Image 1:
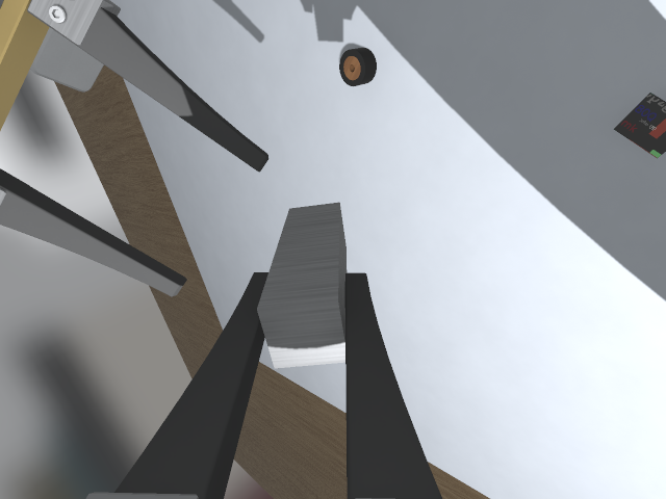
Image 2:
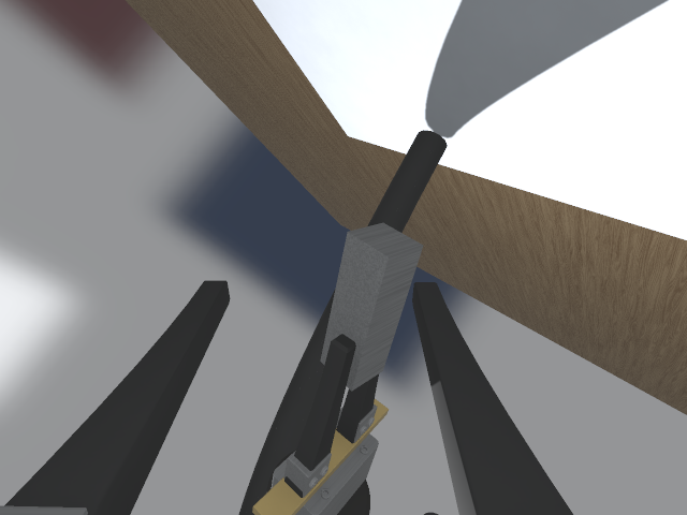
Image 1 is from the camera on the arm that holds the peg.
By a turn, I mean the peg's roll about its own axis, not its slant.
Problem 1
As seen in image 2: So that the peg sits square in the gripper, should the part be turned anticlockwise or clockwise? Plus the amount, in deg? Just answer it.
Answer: 8 degrees anticlockwise
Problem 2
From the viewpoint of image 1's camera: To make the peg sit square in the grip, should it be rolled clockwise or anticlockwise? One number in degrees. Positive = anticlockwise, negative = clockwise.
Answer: -8
